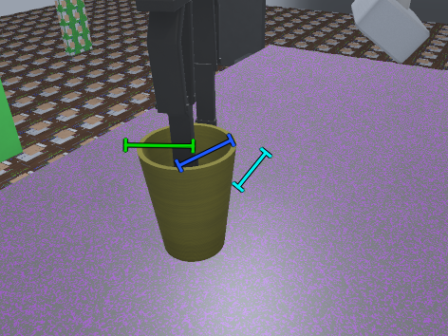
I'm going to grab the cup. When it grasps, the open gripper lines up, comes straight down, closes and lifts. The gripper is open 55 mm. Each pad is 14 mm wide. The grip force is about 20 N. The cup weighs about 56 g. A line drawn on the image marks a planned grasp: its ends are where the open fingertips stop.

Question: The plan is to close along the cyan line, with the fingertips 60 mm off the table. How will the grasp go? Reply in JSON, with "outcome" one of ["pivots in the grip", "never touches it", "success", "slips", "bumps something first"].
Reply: {"outcome": "bumps something first"}
